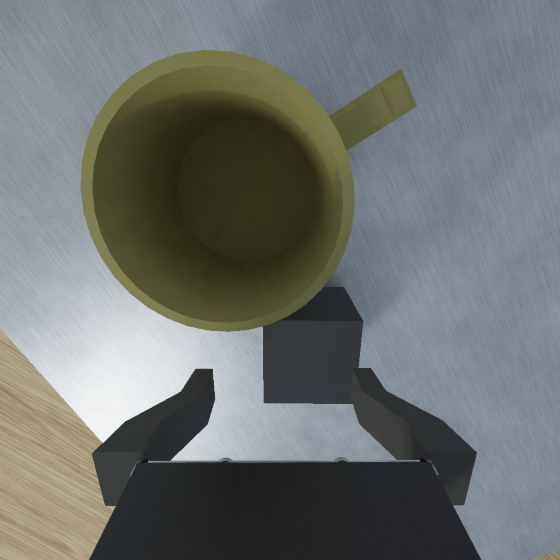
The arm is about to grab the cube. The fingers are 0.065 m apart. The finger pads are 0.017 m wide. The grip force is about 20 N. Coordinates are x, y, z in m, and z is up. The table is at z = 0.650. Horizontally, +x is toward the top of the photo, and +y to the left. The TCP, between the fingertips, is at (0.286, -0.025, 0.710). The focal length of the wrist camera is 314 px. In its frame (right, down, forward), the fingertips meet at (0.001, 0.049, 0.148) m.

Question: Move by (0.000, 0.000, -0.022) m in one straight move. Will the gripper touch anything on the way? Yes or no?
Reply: Yes
